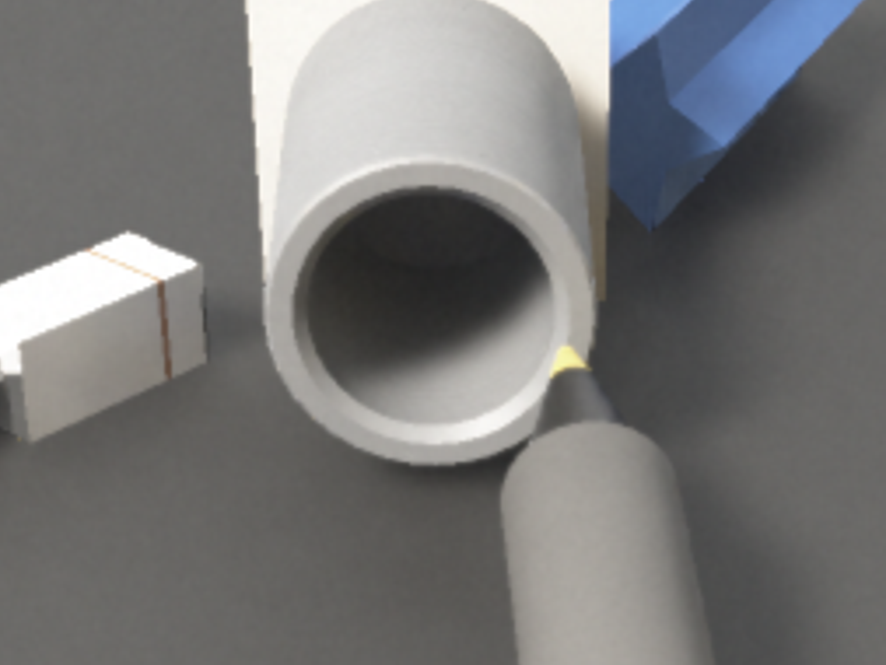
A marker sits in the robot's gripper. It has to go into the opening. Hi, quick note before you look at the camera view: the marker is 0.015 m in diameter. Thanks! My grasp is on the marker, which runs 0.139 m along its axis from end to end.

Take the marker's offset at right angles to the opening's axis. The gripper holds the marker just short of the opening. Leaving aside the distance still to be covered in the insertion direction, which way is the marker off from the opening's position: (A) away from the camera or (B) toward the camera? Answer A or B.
A
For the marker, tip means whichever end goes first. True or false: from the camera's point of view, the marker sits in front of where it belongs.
False
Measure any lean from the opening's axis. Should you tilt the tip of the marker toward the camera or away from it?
away
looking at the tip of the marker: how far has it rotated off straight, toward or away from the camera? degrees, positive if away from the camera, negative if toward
-3°
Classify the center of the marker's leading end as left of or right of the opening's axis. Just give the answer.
right
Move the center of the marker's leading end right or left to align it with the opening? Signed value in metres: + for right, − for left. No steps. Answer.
-0.012
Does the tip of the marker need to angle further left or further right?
Further right
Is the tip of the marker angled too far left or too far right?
Too far left
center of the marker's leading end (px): [566, 353]
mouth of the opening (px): [431, 318]
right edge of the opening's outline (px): [556, 315]
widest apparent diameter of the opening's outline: 250 px
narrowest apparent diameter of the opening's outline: 231 px
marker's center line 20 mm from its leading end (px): [585, 469]
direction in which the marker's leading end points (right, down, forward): [-0.09, -0.67, 0.74]
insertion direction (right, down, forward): [-0.05, -0.63, 0.78]
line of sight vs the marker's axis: 29°
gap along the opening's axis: 0.002 m
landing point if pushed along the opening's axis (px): [565, 345]
